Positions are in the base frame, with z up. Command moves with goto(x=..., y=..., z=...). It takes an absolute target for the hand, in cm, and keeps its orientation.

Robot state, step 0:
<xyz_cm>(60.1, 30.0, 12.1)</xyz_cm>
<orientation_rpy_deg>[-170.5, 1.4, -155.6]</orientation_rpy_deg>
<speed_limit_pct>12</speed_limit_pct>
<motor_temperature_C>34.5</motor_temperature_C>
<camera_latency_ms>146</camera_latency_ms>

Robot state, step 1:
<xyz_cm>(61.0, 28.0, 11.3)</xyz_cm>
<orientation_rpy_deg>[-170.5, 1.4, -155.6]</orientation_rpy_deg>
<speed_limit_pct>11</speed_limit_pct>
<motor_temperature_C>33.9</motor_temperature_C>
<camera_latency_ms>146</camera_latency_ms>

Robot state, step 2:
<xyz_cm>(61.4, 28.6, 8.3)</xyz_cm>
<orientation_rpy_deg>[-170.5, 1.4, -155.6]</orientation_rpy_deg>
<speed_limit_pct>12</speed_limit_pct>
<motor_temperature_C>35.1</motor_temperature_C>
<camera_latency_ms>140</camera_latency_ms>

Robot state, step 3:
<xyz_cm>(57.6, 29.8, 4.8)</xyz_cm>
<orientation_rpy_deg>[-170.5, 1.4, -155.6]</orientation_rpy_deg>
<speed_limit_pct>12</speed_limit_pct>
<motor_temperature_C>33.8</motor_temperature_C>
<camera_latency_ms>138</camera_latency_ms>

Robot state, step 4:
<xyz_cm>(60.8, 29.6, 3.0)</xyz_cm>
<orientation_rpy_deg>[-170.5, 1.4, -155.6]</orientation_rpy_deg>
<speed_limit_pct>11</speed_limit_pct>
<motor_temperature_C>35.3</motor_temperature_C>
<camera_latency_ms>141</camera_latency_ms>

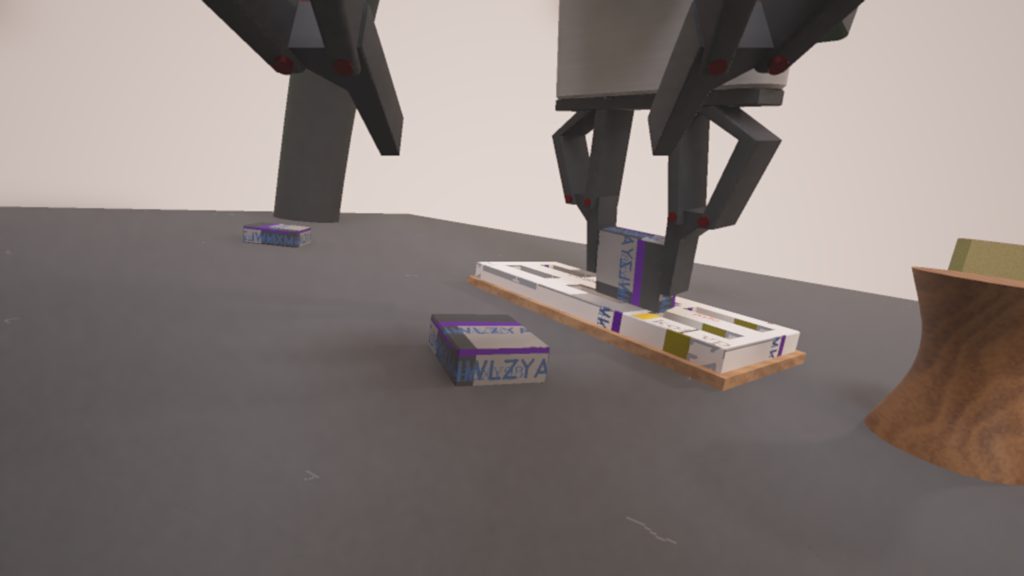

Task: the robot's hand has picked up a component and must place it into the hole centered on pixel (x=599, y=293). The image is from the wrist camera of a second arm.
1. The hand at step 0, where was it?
(60.1, 30.0, 12.1)

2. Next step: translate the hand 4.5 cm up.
goto(x=60.8, y=29.6, z=7.5)
